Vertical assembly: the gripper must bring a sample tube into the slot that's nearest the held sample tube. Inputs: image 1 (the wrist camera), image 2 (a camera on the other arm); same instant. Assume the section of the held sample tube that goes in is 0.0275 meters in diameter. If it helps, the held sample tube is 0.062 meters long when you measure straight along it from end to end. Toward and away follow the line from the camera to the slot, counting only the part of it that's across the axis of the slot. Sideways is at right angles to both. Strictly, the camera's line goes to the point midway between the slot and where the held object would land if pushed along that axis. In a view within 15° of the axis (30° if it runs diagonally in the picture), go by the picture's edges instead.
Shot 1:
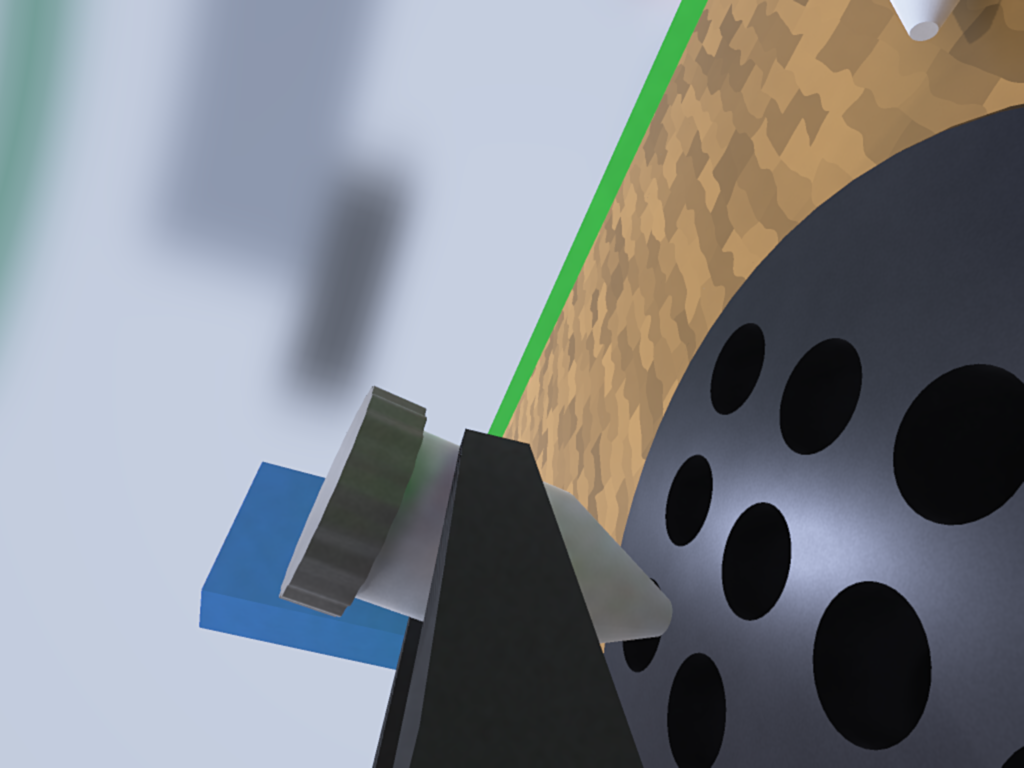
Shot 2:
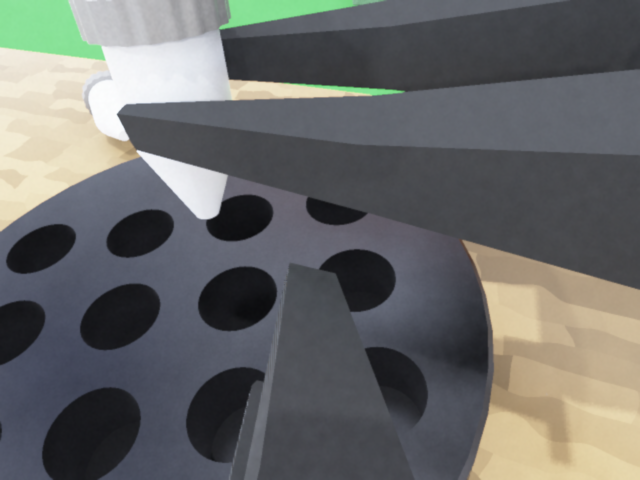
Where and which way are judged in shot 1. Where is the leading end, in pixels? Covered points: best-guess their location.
(660, 616)
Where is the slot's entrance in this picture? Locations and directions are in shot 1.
(865, 661)
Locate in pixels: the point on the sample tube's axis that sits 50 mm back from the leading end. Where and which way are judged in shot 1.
(398, 514)
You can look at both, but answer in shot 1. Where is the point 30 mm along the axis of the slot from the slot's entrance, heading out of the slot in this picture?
(724, 626)
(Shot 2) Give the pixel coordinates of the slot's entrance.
(237, 296)
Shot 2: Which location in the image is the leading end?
(207, 212)
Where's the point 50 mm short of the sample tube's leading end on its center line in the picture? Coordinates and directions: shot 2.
(162, 40)
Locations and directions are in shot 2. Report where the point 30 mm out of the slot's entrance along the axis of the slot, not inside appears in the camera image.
(215, 241)
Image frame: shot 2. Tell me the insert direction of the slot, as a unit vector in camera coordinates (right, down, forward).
[0.11, 0.69, 0.71]
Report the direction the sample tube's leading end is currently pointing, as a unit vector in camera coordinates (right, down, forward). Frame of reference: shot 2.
[0.07, 0.79, 0.60]
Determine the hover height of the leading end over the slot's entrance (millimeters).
43.0 mm
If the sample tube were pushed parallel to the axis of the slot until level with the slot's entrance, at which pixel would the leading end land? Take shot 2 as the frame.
(240, 297)
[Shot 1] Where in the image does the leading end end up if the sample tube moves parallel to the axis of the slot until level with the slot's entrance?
(868, 667)
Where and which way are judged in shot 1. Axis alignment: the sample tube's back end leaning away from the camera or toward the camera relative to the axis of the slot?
Toward
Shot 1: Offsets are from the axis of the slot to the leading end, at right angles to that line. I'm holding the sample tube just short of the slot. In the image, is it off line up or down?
down
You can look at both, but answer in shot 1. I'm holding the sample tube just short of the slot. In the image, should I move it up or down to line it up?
up
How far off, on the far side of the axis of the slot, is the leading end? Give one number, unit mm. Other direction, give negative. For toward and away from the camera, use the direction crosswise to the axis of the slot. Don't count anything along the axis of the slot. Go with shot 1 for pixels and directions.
-0.9
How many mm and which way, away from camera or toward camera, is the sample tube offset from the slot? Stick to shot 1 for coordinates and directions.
0.9 mm toward the camera.
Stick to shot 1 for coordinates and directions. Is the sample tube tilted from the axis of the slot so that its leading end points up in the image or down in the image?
Down
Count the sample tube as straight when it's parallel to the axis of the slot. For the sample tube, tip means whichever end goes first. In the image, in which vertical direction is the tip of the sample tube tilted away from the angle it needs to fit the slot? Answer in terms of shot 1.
Down
